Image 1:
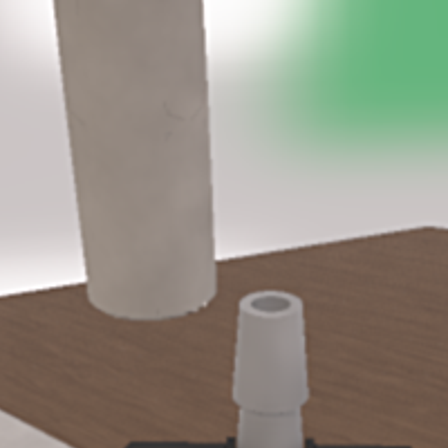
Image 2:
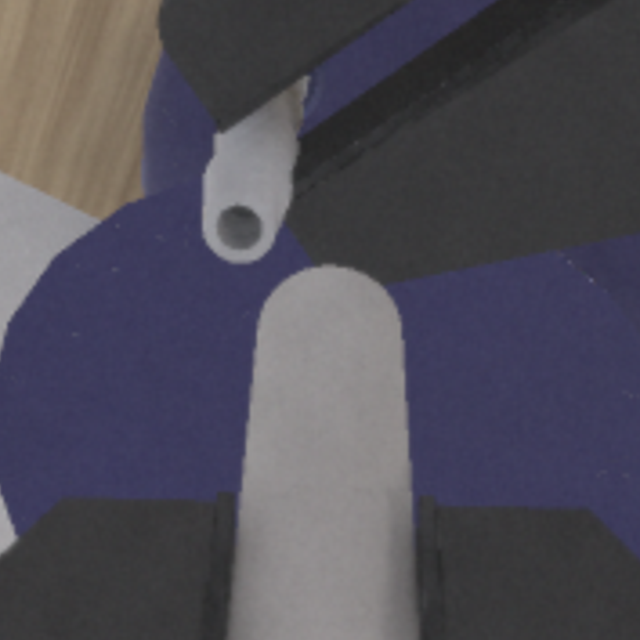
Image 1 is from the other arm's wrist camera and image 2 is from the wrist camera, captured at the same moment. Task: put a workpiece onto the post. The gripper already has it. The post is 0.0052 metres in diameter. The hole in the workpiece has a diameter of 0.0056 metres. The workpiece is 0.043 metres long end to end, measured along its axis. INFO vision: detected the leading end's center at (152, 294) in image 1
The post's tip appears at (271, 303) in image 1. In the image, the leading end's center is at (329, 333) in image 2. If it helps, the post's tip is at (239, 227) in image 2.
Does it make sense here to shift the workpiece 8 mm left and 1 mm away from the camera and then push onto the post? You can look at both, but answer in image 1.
No. That move goes the wrong way. Shift the workpiece 8 mm right and 1 mm away from the camera. Then guide it straight on.

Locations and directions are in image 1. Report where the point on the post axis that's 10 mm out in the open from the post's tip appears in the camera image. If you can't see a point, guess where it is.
(272, 145)

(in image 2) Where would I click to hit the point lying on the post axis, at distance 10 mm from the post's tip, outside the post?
(224, 300)

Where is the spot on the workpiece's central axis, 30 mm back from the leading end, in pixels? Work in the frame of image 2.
(323, 624)

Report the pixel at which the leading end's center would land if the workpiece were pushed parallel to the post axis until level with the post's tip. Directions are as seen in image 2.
(330, 325)

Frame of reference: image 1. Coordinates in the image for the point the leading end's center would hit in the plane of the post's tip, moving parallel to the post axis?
(153, 309)

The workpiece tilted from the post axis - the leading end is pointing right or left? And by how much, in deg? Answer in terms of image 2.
Left, 1 degree
